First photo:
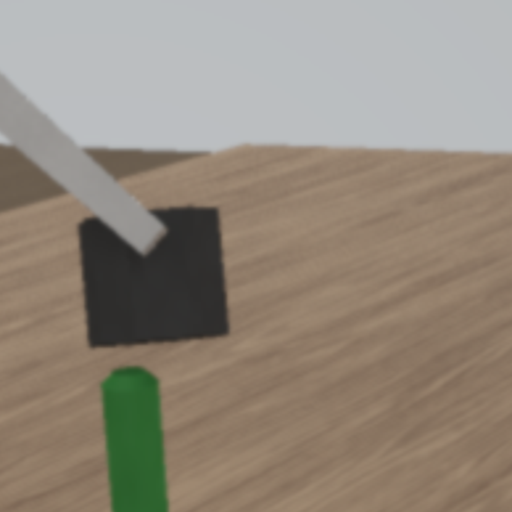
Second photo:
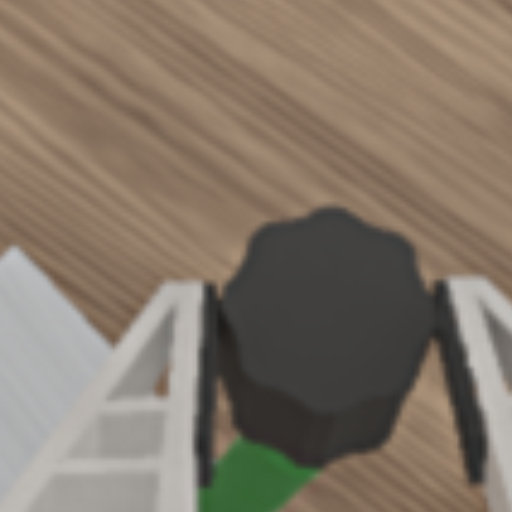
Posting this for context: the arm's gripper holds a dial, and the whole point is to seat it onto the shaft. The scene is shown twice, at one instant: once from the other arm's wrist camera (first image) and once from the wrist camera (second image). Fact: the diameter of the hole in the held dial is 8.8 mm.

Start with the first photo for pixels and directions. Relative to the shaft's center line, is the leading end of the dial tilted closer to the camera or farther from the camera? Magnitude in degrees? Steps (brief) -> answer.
If it were straight, the dial would be seen about 75° from end-on
It's seen about 91° from end-on
Its back end leans 91 - 75 = 16° farther from the camera, so its leading end points closer to the camera
Final answer: Closer, 16 deg
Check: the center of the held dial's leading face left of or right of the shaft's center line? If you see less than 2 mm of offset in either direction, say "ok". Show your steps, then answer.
Leading end at (158, 341), shaft at (128, 370)
Gap along the axis ≈ 4.0 mm
Pushed straight on, it lands at (160, 369)
Its miss has a component of 32.0 px right
Scale that way ≈ 6.99 px/mm
Offset = 32.0 / 6.99 = 4.6 mm
Final answer: Right
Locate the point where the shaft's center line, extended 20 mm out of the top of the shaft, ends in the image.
(117, 233)
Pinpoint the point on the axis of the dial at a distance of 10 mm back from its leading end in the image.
(152, 271)
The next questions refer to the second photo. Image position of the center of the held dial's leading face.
(314, 370)
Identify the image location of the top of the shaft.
(304, 428)
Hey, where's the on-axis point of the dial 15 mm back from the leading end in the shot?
(327, 317)
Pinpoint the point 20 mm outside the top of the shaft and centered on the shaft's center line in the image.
(378, 354)
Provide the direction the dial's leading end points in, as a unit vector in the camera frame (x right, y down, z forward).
[-0.05, 0.52, 0.85]
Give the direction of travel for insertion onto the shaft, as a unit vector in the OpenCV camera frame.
[-0.32, 0.54, 0.78]
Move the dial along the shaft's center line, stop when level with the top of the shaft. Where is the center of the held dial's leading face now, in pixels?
(300, 384)
